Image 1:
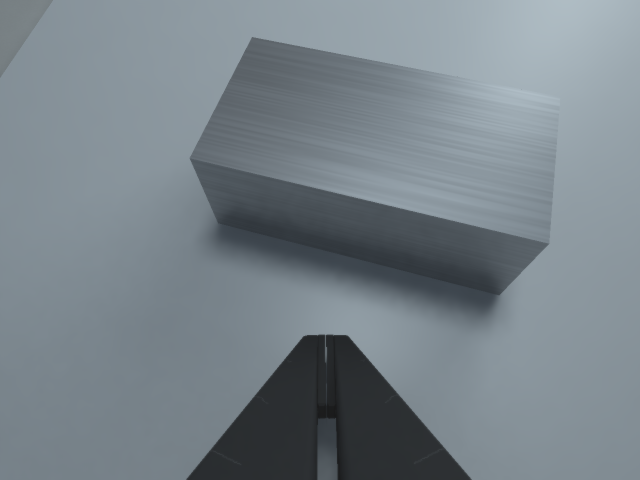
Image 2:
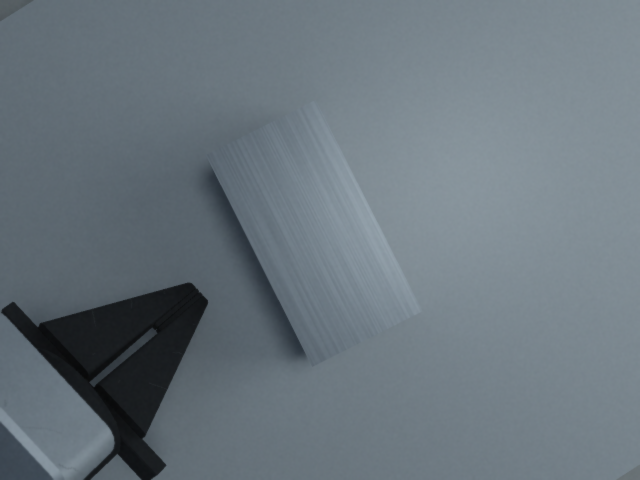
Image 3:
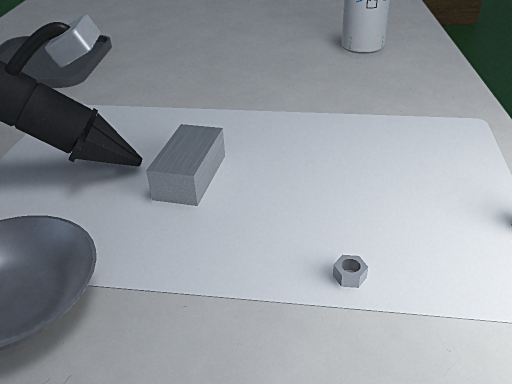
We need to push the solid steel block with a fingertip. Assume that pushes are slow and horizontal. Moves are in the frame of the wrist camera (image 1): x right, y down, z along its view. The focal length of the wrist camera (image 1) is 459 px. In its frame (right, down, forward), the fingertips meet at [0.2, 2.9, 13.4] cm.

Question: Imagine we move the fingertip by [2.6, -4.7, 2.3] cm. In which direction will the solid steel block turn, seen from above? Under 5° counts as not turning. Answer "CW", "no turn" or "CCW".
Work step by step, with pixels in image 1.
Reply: The push goes from [325, 340] to [400, 188].
In image 1, it goes mostly up.
The center of mass is at [374, 165]. Projected to the push's height, it's at [372, 177].
The push's line passes right of the center of mass.
Pushing up, right of the center of mass, turns it counterclockwise.
Answer: CCW
